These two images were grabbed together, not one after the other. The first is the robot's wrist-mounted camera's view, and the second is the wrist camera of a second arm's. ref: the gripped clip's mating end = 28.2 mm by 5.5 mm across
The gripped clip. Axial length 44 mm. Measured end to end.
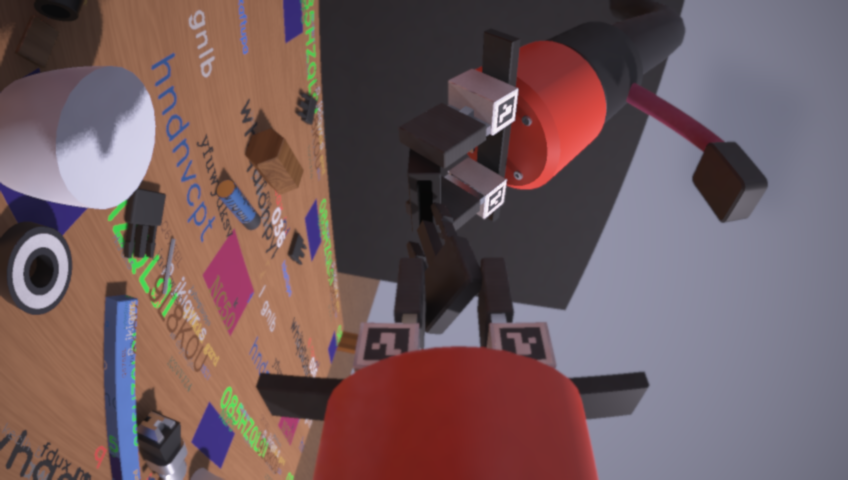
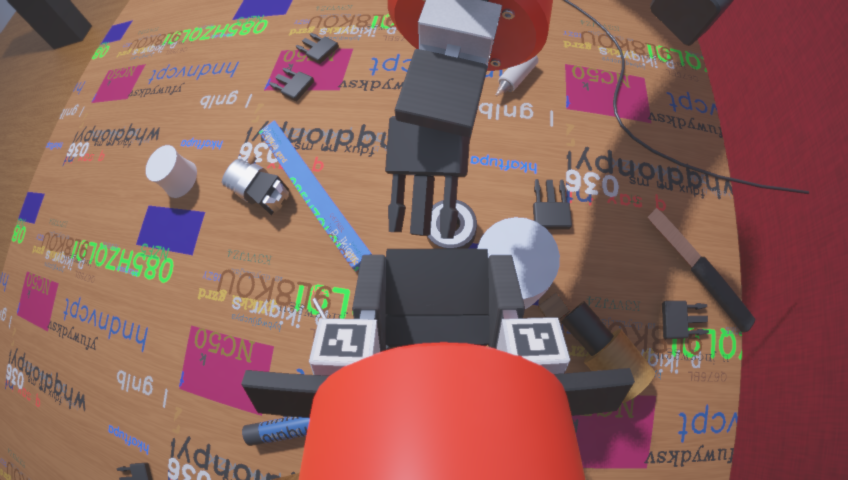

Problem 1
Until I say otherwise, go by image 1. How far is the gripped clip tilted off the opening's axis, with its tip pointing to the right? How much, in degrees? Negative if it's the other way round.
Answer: -15.0

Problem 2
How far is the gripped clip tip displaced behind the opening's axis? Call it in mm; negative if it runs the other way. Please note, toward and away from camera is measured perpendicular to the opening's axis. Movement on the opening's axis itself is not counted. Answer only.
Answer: 6.1

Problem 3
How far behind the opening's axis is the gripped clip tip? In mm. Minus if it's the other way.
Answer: 6.1

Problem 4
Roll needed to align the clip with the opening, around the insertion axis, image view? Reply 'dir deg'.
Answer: ccw 31.1

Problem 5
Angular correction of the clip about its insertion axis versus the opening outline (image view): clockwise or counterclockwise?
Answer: counterclockwise

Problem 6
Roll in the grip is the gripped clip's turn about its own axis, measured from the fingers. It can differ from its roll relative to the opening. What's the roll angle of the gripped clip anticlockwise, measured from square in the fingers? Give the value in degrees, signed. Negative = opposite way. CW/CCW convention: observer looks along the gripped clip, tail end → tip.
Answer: -30.5

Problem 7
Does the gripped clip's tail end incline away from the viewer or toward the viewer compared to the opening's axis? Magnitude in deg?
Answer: 5.2° toward

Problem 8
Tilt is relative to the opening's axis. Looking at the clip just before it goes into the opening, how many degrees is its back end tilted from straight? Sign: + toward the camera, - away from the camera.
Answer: +5.2°
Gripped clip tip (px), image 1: (425, 225)
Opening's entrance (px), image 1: (425, 205)
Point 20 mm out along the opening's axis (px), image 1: (424, 242)
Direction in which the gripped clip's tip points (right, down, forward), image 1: [-0.24, -0.70, 0.68]
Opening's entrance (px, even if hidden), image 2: (436, 251)
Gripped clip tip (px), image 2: (420, 235)
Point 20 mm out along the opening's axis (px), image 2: (436, 197)
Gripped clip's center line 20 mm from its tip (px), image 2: (424, 180)
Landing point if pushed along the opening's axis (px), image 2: (420, 251)
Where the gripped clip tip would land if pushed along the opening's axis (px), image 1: (425, 215)

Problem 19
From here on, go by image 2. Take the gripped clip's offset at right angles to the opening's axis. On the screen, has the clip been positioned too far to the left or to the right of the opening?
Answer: It has been positioned too far to the left.

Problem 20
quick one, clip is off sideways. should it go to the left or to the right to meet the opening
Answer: to the right

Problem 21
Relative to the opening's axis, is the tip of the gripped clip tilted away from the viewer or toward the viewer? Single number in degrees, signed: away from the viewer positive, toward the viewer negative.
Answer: 15.3

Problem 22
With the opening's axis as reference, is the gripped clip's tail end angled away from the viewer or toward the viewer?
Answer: Toward

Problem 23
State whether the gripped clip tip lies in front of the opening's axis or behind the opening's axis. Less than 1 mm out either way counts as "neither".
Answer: neither
